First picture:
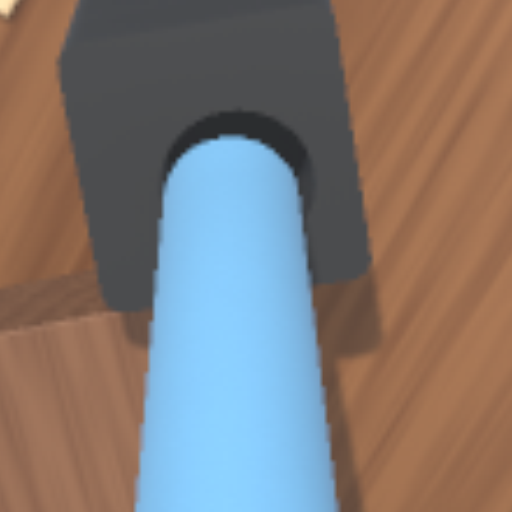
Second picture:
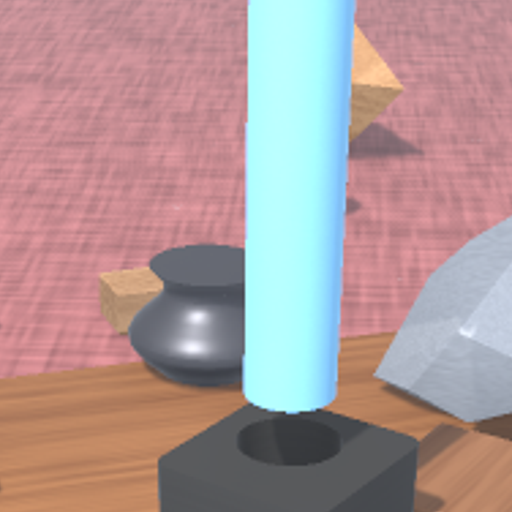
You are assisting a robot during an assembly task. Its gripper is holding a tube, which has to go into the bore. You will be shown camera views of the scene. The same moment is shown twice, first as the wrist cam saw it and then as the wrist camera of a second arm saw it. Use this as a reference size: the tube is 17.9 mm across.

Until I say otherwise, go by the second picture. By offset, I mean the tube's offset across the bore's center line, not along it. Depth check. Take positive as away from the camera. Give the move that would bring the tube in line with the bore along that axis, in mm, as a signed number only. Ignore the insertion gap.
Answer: +1.6

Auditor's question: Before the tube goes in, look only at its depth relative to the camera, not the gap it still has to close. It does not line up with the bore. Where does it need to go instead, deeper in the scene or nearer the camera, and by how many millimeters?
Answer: Deeper in the scene, 1.6 mm
